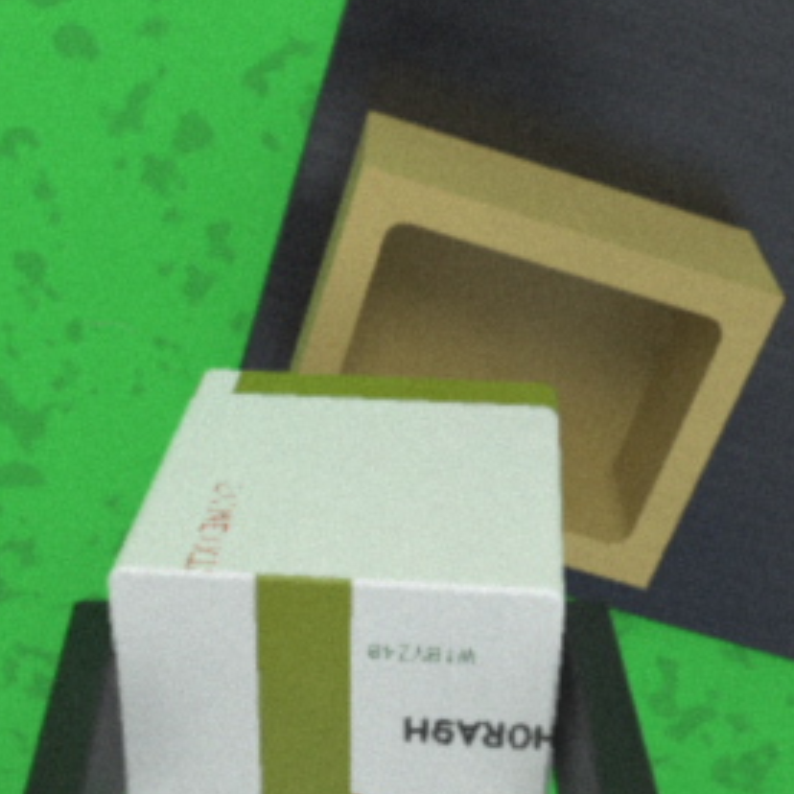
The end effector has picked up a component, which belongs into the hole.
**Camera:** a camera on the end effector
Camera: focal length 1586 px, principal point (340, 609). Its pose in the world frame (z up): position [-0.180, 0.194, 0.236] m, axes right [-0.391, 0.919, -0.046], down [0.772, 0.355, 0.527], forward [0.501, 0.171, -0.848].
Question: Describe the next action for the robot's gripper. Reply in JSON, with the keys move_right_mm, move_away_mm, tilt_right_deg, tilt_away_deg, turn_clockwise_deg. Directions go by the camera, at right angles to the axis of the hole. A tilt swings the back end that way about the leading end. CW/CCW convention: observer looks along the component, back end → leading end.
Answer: {"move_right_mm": 19.5, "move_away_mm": -8.1, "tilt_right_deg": 3, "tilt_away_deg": 1, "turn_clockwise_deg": 17}
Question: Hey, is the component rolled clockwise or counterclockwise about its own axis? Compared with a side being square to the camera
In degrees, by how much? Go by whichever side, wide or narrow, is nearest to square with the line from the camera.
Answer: counterclockwise, 9 deg
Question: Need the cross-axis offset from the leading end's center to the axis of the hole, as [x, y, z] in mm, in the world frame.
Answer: [-15.9, 13.9, 0.0]
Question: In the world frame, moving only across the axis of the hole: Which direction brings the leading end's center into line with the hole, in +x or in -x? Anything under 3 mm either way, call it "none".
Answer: -x
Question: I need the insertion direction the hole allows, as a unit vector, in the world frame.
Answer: [0.00, 0.00, -1.00]
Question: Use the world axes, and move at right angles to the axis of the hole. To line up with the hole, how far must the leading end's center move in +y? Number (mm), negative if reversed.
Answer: 14
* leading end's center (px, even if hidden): (375, 497)
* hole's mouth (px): (514, 391)
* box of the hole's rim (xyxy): [311, 216, 729, 548]
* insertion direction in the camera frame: [0.05, -0.53, 0.85]
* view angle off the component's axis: 27 deg
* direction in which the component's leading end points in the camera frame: [0.10, -0.51, 0.85]
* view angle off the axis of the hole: 24 deg
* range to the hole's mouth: 22.6 cm
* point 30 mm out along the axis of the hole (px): (525, 491)
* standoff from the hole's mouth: 15 mm
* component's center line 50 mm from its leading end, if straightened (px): (363, 710)
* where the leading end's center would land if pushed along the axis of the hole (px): (378, 448)
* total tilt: 3 deg
